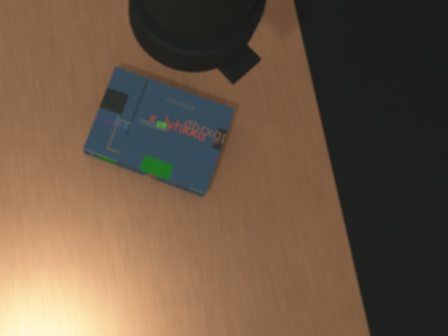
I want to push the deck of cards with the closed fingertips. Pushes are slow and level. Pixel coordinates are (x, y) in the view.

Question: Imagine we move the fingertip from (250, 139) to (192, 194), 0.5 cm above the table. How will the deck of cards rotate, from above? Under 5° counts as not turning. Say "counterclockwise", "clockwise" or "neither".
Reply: clockwise
